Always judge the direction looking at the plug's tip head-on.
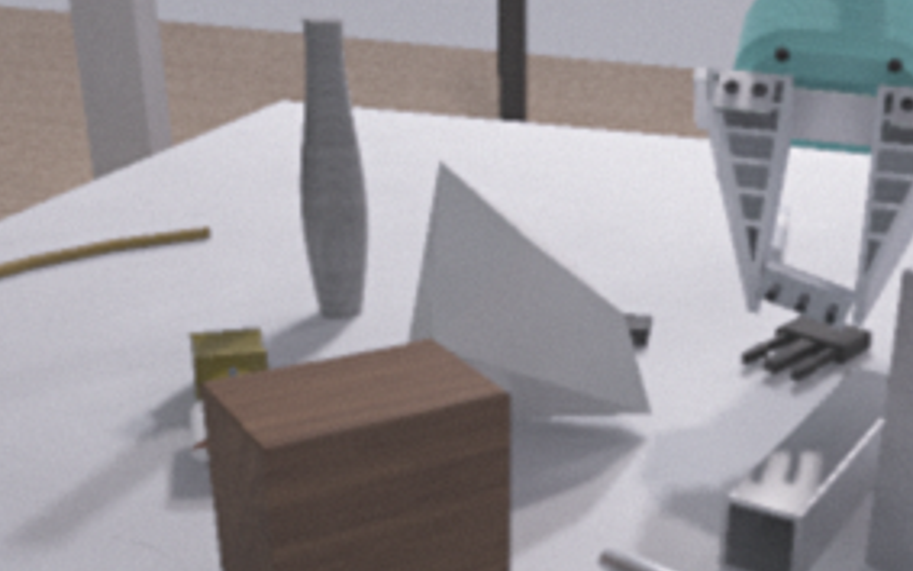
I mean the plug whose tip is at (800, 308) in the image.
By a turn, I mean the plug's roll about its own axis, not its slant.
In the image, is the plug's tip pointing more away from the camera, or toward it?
toward
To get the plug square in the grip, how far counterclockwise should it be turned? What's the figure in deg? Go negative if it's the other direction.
14
